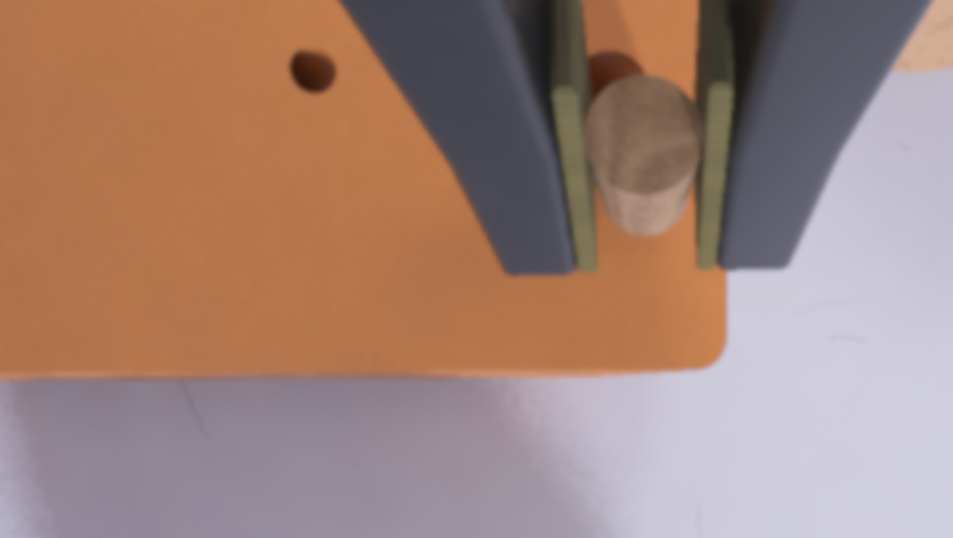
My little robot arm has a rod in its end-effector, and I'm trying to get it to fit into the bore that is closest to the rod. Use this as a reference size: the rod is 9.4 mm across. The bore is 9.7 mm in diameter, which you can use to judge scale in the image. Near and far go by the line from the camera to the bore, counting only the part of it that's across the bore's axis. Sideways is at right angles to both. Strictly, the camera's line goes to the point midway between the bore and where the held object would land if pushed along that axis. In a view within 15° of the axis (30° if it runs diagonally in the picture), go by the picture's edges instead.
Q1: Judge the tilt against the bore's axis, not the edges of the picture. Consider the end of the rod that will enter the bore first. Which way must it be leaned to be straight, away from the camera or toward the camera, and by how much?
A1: Toward the camera, 27°
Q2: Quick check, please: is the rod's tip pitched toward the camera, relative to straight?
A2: No
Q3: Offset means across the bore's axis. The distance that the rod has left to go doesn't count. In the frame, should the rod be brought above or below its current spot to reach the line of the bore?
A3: Above
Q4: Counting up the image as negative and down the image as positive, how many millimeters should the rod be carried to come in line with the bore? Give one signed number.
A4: -11.0 mm
